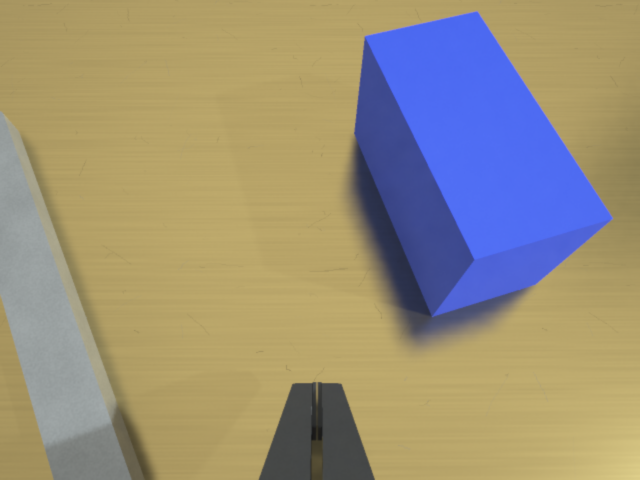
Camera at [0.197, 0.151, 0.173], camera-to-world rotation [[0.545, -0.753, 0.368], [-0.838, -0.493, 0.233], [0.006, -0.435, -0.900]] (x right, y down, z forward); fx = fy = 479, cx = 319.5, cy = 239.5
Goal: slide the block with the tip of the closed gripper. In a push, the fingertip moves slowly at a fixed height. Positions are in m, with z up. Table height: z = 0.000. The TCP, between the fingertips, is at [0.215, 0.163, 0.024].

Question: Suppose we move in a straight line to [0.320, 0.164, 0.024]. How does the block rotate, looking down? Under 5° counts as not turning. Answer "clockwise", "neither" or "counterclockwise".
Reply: counterclockwise

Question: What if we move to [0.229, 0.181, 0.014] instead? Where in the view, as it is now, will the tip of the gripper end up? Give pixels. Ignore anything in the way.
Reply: [295, 329]

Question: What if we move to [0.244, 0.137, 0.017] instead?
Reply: [432, 360]

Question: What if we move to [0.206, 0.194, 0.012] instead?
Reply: [224, 364]

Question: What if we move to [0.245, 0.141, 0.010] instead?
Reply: [421, 355]
